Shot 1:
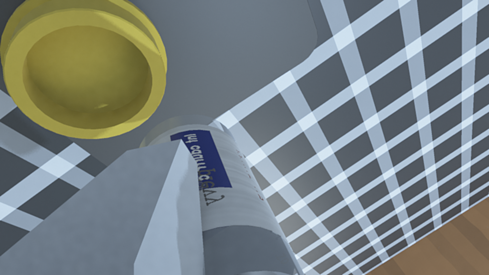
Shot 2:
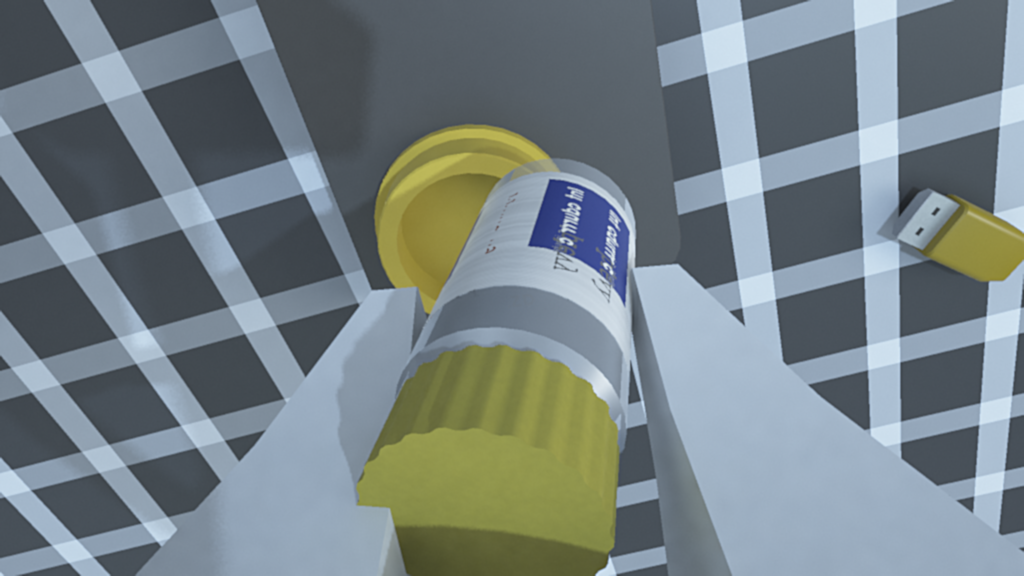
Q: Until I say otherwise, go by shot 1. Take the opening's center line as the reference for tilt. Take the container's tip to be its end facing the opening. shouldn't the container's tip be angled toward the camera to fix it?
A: yes
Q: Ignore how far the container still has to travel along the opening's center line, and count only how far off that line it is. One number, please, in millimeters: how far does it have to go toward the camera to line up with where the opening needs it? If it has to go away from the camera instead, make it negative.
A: +10.3 mm
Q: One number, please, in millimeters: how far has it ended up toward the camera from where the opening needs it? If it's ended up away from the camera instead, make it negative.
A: -10.3 mm
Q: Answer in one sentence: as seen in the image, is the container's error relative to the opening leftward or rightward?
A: Its error is rightward.
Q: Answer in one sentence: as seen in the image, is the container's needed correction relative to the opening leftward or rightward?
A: Its needed correction is leftward.
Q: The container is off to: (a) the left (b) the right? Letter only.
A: b
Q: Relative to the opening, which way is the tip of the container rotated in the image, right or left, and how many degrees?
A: Right, 5 degrees
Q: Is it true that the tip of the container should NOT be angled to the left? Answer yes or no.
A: no
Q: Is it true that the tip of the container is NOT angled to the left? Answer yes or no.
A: yes
